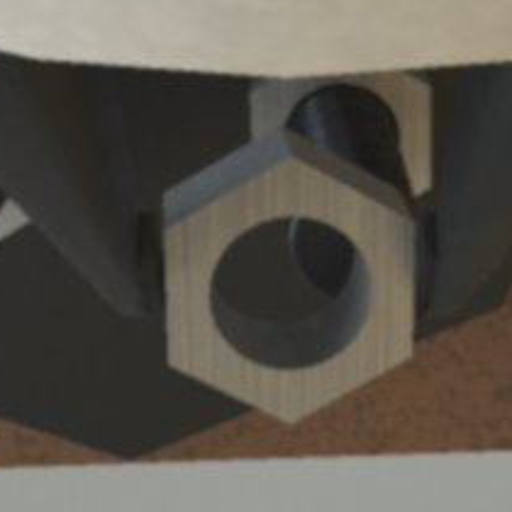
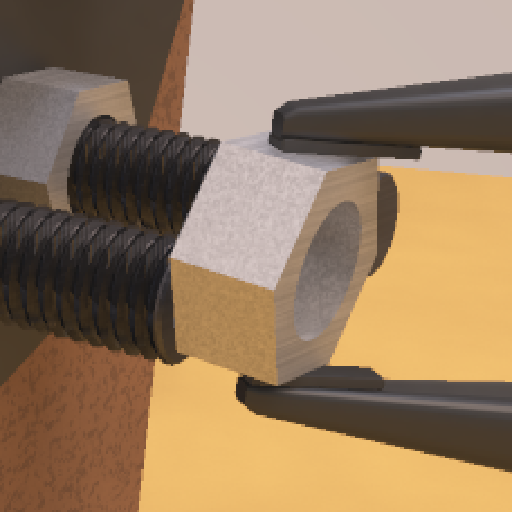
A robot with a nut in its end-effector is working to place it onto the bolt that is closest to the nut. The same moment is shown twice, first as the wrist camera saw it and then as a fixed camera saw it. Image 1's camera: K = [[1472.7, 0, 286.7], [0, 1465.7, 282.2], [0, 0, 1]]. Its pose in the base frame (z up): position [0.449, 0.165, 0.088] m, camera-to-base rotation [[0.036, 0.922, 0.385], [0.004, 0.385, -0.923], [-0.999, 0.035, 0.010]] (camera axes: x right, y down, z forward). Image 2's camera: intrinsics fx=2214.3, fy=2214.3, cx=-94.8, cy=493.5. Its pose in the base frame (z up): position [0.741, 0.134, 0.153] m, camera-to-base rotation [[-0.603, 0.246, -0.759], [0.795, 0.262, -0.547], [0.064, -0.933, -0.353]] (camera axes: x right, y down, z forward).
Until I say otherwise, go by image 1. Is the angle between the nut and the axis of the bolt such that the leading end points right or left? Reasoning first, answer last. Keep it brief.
Leading end at (280, 253)
10 mm back along its center line: (288, 283)
If it were straight, that would be at (279, 283)
The difference has a component of 8.0 px right
At about 9.47 px/mm, that's 8.0 / 9.47 = 0.8 mm
Its tail end leans asin(0.8 / 10) = 5° that way, so its leading end points left
So: left
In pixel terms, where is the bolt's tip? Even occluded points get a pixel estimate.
(356, 241)
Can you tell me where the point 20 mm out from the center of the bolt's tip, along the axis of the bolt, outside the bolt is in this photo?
(365, 302)
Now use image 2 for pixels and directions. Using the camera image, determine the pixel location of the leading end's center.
(224, 239)
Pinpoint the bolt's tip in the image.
(190, 303)
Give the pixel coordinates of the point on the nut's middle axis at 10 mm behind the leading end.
(300, 262)
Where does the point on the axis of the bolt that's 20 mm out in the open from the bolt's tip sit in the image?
(341, 338)
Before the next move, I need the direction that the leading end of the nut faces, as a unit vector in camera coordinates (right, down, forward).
[-0.82, -0.33, 0.48]
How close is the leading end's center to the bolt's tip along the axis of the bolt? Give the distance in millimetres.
3.6 mm
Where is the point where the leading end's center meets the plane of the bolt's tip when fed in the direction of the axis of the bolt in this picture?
(198, 233)
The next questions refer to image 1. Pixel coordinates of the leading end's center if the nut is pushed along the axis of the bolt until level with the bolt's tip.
(280, 243)
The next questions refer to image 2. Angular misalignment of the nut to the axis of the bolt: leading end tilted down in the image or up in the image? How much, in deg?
up, 5°
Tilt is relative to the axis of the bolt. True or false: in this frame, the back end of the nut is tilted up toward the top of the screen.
False
